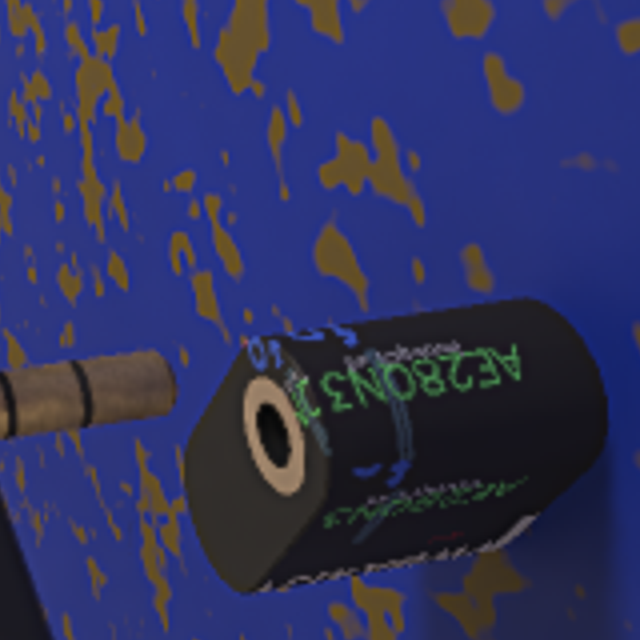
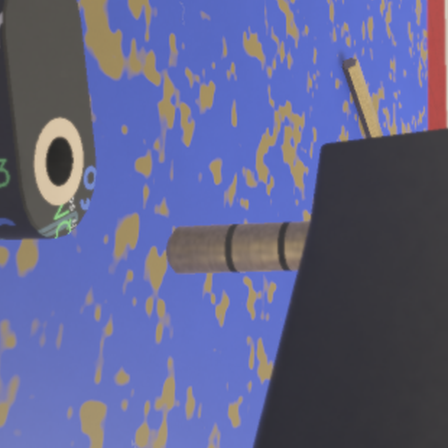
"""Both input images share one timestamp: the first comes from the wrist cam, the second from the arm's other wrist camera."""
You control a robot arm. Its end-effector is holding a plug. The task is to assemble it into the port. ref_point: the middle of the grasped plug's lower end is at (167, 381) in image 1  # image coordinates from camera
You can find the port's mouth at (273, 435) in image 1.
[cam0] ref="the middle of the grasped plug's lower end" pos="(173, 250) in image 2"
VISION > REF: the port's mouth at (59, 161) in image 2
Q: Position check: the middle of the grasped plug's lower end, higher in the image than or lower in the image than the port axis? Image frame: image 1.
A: higher
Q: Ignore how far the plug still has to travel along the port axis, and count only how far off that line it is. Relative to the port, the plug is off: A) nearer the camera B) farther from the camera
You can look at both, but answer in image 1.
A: A
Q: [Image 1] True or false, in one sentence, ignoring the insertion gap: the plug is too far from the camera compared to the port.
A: False, it is not too far from the camera.
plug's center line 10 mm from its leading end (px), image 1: (70, 395)
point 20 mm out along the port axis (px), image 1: (96, 464)
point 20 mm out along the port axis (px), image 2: (189, 155)
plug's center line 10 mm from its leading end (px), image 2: (240, 247)
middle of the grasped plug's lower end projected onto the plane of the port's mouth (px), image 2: (75, 252)
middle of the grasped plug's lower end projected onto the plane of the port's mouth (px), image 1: (310, 359)
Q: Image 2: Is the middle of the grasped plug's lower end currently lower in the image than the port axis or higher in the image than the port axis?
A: lower
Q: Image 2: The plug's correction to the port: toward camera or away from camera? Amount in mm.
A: Toward camera, 4.9 mm.
